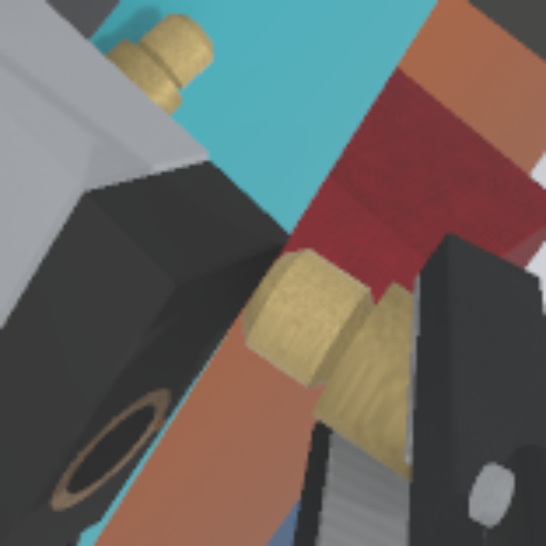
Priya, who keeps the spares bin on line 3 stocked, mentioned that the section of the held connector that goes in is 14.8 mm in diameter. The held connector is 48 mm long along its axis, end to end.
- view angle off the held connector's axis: 82 degrees
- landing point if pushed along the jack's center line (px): [251, 275]
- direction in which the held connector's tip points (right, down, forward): [-0.84, -0.50, 0.21]
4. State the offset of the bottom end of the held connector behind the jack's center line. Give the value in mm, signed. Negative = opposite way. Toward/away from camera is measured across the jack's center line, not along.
-9.9
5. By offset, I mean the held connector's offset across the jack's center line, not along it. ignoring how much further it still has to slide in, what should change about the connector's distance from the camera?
make it farther
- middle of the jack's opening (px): [112, 448]
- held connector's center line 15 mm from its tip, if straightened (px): [347, 367]
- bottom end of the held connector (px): [264, 287]
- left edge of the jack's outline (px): [69, 493]
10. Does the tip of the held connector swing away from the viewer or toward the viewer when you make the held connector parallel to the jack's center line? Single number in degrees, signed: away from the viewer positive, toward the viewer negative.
6
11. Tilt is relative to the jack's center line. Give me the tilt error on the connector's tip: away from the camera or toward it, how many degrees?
Toward the camera, 6°
